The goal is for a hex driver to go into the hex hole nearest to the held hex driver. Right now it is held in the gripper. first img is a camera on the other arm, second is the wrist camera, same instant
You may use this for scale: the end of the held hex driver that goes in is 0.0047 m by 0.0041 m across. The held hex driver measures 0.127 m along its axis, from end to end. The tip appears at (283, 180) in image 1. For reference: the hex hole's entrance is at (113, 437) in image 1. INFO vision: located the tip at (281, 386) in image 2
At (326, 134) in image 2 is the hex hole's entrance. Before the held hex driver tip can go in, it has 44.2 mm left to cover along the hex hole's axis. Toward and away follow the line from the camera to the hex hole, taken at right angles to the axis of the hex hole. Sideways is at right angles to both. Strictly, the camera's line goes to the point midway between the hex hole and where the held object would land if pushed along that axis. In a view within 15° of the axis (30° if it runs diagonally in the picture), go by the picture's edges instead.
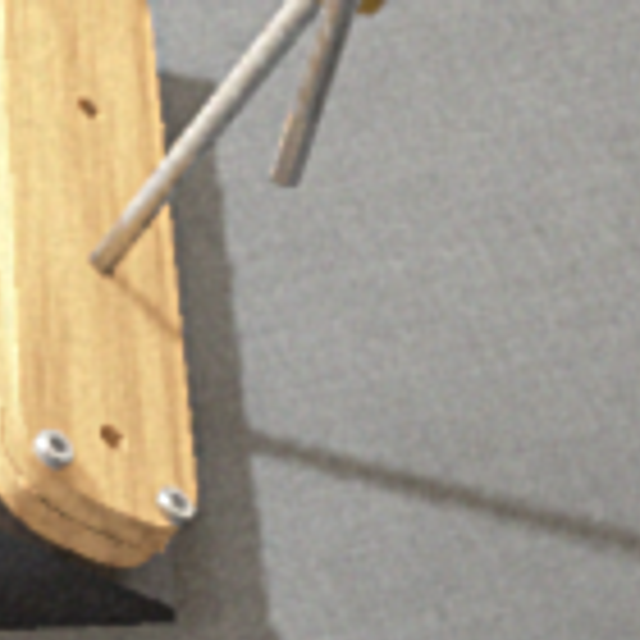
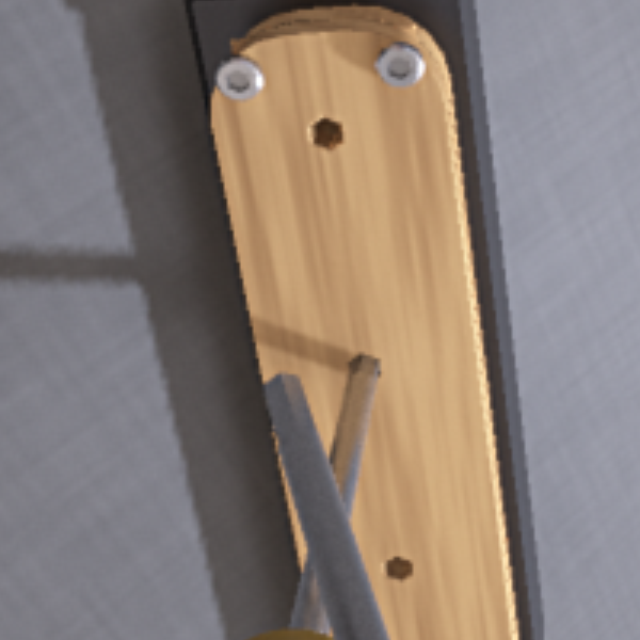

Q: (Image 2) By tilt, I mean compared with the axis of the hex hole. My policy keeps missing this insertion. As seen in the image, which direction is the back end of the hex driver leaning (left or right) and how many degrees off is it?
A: Right, 21 degrees
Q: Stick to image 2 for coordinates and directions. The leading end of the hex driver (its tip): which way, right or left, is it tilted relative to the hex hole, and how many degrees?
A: Left, 21°
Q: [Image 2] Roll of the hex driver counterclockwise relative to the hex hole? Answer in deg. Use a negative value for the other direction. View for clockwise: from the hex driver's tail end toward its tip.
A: -4
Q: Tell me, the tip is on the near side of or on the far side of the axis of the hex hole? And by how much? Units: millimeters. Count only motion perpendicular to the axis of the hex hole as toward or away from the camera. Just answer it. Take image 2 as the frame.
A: Far side, 10.4 mm
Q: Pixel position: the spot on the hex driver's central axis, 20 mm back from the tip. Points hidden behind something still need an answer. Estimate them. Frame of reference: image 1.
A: (327, 44)
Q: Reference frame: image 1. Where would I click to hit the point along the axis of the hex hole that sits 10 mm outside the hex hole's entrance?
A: (150, 394)
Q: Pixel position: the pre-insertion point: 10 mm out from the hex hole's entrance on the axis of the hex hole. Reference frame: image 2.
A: (314, 165)
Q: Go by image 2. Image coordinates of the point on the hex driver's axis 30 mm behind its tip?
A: (343, 582)
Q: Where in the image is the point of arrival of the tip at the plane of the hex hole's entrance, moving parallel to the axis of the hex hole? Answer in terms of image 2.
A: (337, 204)
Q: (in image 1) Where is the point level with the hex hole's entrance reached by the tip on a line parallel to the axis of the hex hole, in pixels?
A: (109, 386)
